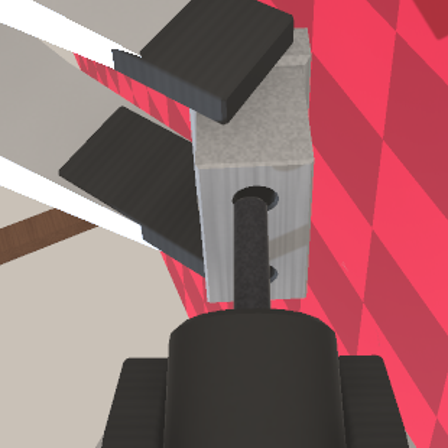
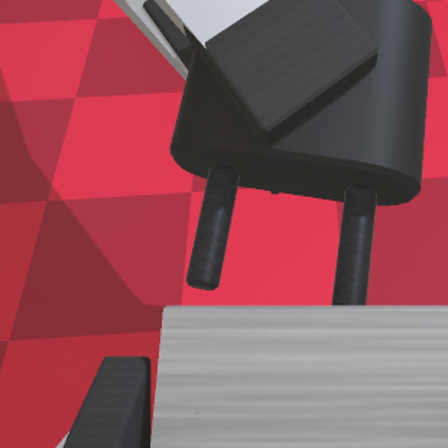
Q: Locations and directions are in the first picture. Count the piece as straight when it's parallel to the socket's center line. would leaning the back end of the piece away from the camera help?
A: no

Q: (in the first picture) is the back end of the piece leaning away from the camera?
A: yes

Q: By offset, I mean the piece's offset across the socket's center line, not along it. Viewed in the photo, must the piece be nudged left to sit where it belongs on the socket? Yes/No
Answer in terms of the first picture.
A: No

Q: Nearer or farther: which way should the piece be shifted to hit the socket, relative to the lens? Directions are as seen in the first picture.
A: Farther

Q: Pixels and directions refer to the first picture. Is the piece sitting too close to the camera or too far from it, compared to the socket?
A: Too close

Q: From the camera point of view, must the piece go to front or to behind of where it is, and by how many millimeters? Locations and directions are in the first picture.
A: To behind, 4.3 mm

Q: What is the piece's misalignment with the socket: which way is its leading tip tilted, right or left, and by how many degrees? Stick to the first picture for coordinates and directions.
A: Right, 2 degrees

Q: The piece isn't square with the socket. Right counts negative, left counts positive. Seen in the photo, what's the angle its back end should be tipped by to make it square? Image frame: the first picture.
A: -2°
